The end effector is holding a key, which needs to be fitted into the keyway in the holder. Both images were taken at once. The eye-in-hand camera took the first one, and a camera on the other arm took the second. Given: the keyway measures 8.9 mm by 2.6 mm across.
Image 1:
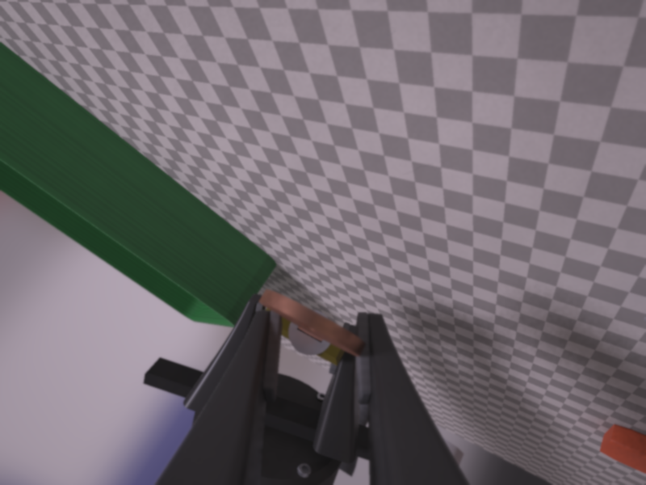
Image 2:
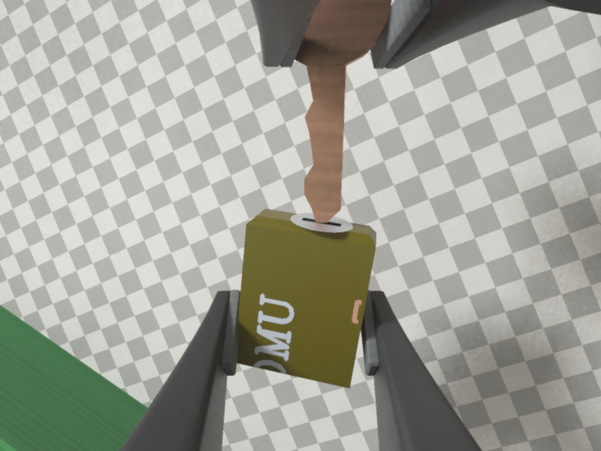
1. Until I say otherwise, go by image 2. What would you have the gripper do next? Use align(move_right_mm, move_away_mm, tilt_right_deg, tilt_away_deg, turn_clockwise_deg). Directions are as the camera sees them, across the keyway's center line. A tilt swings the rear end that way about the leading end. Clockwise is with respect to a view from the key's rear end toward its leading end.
align(0.0, 0.0, 6, 0, 0)
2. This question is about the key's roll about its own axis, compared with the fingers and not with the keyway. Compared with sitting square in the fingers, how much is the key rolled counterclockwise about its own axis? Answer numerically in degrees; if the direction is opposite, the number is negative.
-27
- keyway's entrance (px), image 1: [310, 332]
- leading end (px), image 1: [311, 332]
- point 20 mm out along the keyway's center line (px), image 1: [318, 332]
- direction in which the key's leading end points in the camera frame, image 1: [-0.03, 0.24, 0.97]
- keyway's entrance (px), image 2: [321, 222]
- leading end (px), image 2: [321, 221]
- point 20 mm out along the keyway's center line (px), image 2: [334, 132]
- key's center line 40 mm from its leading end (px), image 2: [326, 27]
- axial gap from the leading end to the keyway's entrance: 0 mm
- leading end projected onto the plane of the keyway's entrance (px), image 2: [321, 222]
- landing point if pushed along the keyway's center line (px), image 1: [310, 332]
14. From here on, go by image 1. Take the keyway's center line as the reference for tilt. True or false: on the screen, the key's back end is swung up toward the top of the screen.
True
